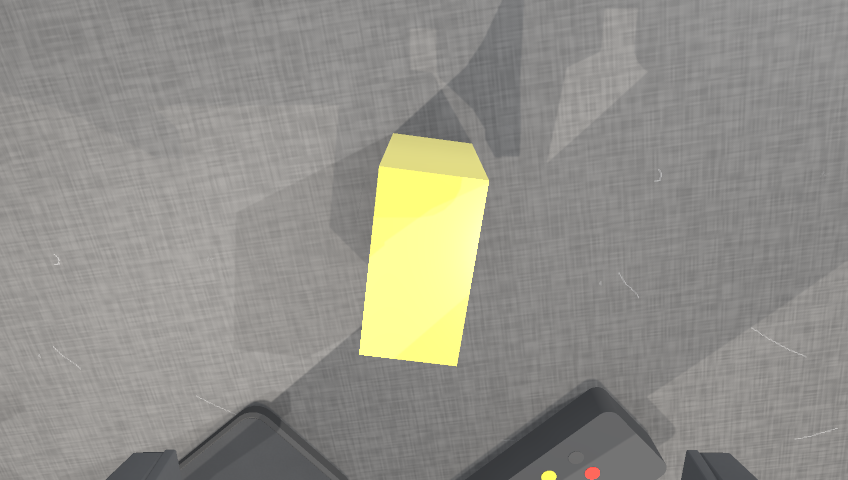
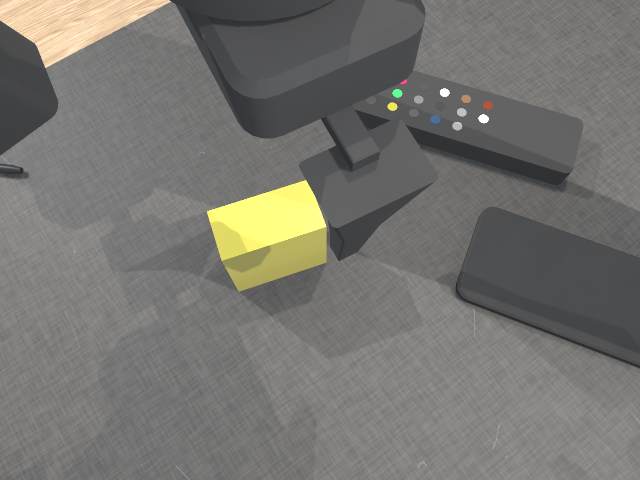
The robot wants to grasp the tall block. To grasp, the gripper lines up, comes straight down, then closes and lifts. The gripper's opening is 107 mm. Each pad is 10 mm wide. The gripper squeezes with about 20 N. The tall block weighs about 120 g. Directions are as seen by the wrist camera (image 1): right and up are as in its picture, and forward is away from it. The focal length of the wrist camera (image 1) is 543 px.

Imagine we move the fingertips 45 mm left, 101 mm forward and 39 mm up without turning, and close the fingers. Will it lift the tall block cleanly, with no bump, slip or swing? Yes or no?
No

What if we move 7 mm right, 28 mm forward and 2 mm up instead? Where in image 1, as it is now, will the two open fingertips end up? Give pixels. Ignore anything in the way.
(254, 415) and (657, 415)

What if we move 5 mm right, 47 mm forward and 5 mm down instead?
(266, 420) and (624, 420)

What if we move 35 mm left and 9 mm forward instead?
(47, 451) and (512, 451)

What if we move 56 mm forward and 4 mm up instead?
(259, 380) and (597, 380)
